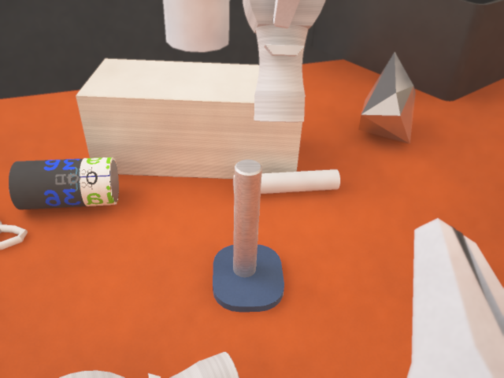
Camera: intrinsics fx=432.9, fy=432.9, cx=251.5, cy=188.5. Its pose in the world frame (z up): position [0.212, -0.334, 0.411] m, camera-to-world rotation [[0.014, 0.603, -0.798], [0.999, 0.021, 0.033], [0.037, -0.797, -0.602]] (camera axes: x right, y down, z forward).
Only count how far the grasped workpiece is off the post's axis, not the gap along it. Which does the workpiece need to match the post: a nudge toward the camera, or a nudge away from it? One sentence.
It needs a nudge toward the camera.
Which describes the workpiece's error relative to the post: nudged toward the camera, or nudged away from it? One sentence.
It's nudged away from the camera.
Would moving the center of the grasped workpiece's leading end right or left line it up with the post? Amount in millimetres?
10.6 mm left
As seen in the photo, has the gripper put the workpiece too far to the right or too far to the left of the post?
It has put it too far to the right.
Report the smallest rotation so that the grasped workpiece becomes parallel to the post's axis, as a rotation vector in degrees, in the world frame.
[0, 26, 0]
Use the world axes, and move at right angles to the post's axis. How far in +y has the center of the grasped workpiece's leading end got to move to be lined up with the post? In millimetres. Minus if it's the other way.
-11.4
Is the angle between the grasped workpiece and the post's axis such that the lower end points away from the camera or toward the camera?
toward
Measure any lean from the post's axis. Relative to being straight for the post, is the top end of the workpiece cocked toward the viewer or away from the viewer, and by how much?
Away from the viewer, 26°
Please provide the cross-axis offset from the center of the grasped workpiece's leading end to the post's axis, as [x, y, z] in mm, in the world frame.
[10.6, -11.4, 0.0]
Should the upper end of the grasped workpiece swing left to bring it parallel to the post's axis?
no
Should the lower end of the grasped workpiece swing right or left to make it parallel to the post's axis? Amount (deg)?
2 degrees left
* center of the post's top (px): (248, 166)
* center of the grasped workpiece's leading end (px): (278, 121)
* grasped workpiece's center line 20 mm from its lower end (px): (280, 67)
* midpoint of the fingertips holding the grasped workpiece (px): (276, 8)
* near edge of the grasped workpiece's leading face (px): (279, 122)
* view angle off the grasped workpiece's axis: 88 degrees
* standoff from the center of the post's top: 14.0 mm
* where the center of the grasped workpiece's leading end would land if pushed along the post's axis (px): (276, 152)
